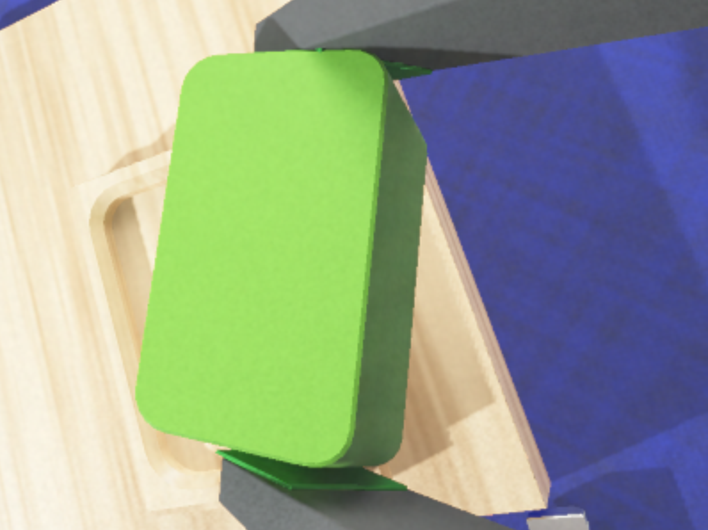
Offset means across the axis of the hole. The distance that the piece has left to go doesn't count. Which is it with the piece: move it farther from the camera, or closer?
Move it farther from the camera, 23.8 mm.

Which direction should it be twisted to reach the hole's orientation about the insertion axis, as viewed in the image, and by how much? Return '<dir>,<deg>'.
counterclockwise,22

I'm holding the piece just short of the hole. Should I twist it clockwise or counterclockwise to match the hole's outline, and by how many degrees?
Counterclockwise, 22 degrees.

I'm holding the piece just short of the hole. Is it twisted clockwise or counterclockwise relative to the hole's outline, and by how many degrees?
Clockwise, 22 degrees.

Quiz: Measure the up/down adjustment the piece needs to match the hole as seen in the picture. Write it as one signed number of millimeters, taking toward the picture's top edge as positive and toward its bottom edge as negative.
-5.2 mm

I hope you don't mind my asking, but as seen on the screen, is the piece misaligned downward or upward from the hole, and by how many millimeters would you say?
Upward, 5.2 mm

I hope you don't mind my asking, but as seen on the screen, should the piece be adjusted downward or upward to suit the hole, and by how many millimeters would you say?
Downward, 5.2 mm

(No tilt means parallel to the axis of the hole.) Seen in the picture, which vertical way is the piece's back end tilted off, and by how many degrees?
Up, 9°

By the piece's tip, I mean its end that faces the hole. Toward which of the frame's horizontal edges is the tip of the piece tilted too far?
Toward the bottom edge
